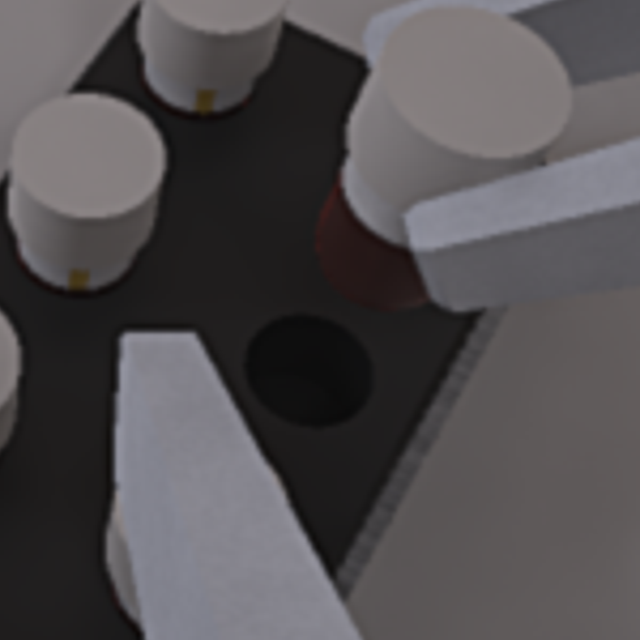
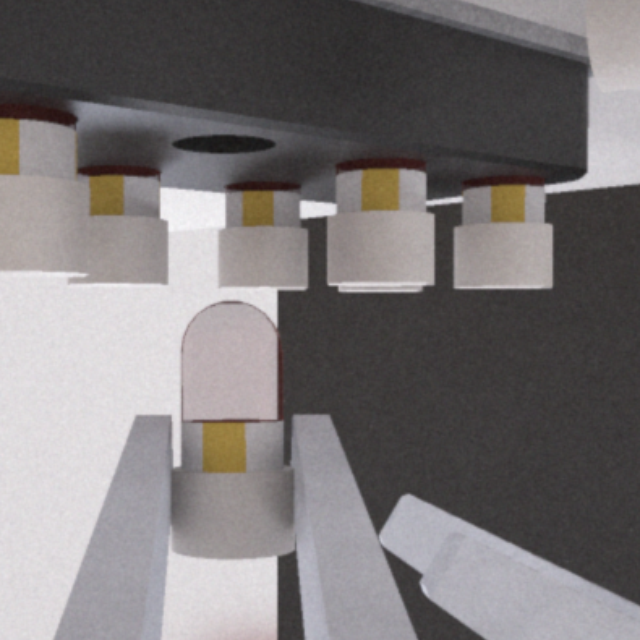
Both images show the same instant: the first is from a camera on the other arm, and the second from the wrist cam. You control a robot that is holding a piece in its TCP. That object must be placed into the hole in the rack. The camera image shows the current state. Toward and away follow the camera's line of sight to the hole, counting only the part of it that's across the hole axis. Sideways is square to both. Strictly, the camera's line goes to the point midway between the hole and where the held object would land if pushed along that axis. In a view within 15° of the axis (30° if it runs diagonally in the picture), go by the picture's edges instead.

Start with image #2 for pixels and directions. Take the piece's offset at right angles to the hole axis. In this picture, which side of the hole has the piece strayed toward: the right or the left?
It has strayed toward the right.

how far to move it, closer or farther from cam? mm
farther, 2.8 mm

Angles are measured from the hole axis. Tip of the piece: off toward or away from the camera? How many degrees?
Away, 4.5°
